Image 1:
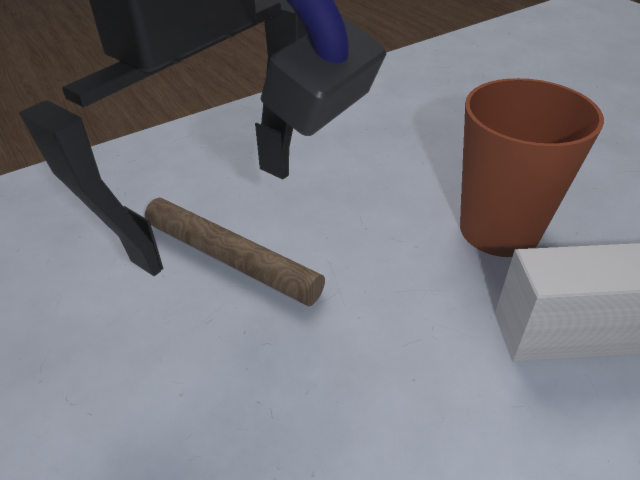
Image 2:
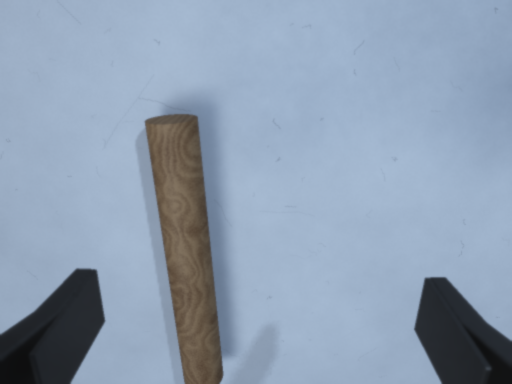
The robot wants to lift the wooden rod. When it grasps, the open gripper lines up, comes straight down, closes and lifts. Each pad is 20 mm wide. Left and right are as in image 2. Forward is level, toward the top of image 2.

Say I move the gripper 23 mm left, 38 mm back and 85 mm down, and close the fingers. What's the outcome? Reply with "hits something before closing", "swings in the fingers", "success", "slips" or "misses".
success

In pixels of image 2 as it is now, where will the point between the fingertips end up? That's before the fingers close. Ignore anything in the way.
(220, 259)

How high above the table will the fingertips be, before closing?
7 mm

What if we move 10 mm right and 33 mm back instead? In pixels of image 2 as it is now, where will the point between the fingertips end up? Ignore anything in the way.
(289, 378)

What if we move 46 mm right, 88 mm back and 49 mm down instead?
(350, 381)

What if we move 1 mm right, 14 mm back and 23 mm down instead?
(261, 292)

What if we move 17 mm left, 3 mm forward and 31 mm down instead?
(215, 242)

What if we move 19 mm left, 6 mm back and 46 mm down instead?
(216, 242)

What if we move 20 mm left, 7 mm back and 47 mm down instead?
(215, 244)

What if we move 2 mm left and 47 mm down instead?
(255, 230)

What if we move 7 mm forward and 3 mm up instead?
(257, 287)
